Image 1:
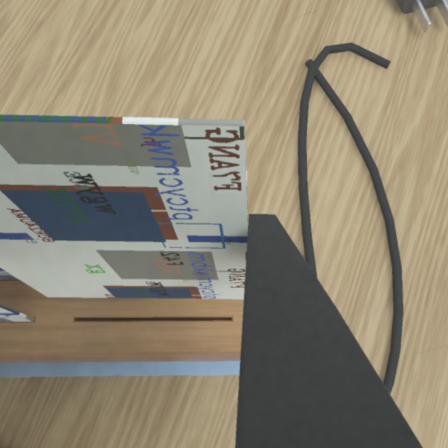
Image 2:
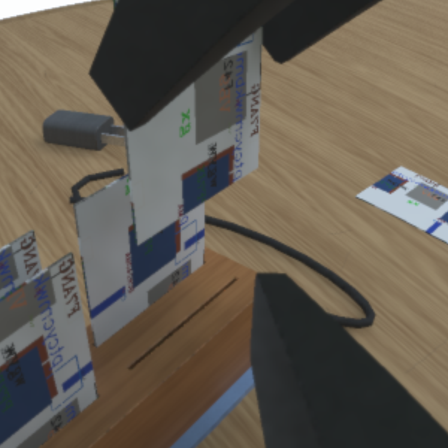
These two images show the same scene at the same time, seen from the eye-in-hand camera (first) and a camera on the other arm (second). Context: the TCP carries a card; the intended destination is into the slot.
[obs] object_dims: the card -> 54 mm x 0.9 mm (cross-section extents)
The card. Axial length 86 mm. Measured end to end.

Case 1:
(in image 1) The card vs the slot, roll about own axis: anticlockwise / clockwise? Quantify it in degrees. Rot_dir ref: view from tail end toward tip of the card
1° clockwise
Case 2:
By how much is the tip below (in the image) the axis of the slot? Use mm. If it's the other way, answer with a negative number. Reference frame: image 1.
1
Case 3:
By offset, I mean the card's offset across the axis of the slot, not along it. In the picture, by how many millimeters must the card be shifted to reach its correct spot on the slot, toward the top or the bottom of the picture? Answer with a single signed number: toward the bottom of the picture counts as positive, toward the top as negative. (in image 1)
-1 mm
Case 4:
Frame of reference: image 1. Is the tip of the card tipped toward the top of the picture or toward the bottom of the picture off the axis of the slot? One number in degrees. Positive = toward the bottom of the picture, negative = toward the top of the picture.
2
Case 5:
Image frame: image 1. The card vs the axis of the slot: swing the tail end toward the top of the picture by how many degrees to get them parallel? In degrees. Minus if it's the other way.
-2
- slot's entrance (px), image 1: (153, 318)
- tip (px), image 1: (149, 296)
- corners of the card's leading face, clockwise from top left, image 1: (53, 294), (244, 296), (244, 299), (53, 297)
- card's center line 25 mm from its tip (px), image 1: (128, 270)
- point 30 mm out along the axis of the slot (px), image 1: (134, 302)
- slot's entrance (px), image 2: (186, 319)
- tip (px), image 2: (202, 202)
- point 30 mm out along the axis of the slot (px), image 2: (185, 244)
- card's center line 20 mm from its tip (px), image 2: (201, 139)
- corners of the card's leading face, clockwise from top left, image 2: (138, 242), (253, 168), (255, 169), (141, 243)
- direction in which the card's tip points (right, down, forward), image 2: [0.02, 0.75, 0.66]
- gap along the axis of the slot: 42 mm
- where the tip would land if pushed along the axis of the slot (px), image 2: (201, 309)
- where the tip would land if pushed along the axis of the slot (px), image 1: (172, 321)
